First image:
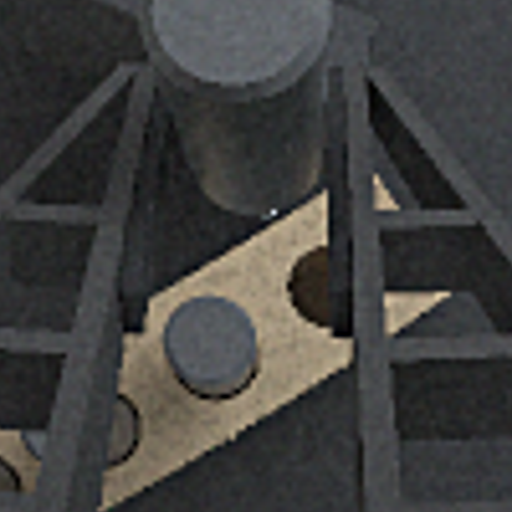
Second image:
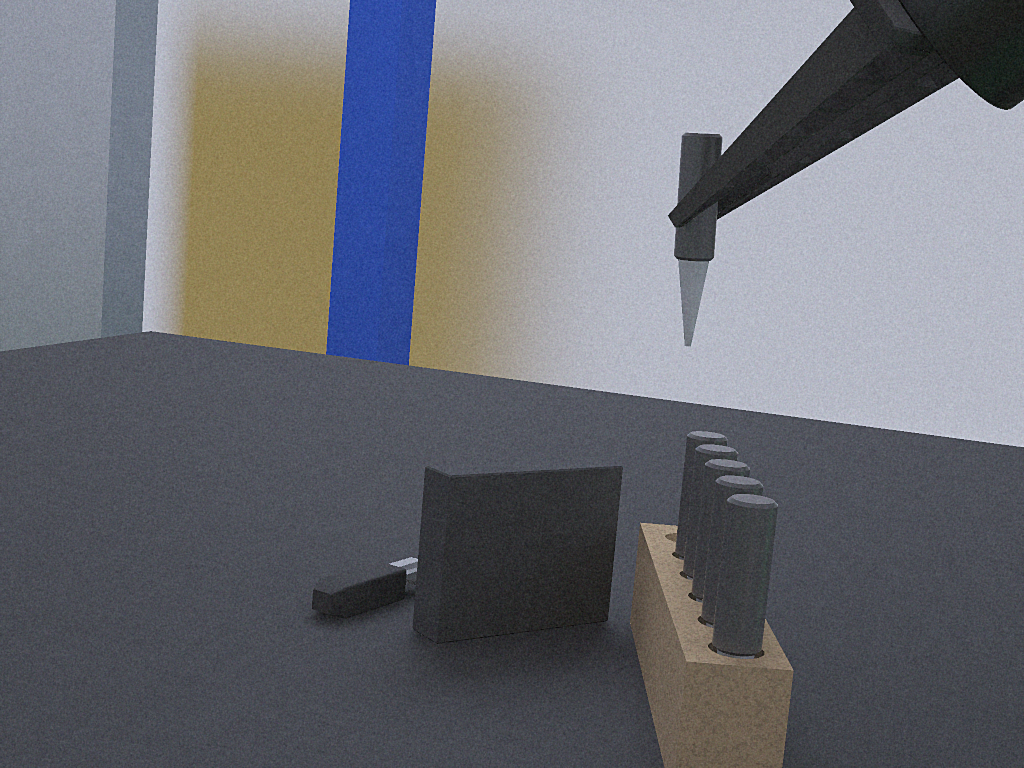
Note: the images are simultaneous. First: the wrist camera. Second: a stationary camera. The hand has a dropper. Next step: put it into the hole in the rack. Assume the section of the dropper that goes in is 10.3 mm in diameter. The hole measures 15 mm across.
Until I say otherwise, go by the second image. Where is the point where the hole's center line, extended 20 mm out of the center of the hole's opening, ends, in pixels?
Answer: (692, 482)
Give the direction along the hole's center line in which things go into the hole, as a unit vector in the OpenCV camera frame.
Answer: [-0.08, 0.99, 0.14]
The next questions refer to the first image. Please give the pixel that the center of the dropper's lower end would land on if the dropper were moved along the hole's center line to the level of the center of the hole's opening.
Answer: (258, 280)
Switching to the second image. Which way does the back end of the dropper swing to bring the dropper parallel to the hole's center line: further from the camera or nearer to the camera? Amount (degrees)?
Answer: Further, 2°
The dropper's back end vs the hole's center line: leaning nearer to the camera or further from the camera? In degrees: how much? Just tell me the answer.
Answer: Nearer, 2°
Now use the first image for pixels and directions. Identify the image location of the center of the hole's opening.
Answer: (330, 286)
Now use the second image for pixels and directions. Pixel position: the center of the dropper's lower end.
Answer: (687, 346)
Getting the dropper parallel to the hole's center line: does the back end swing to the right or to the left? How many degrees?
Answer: Right, 2°
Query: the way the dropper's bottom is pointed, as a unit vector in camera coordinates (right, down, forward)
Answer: [-0.05, 0.98, 0.18]
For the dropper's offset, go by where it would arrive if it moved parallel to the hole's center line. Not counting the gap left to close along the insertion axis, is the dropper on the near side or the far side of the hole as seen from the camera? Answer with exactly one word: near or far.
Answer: near
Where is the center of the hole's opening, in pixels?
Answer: (686, 538)
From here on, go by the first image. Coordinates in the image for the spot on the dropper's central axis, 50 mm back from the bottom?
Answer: (246, 90)
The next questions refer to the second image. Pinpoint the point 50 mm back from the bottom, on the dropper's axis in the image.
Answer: (698, 194)
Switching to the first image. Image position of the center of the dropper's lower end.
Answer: (265, 210)
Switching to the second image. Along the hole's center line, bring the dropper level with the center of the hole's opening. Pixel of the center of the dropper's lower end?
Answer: (667, 544)
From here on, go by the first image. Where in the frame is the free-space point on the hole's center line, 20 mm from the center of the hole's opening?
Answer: (339, 271)
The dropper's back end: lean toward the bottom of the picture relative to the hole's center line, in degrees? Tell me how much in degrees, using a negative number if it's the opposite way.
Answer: -1
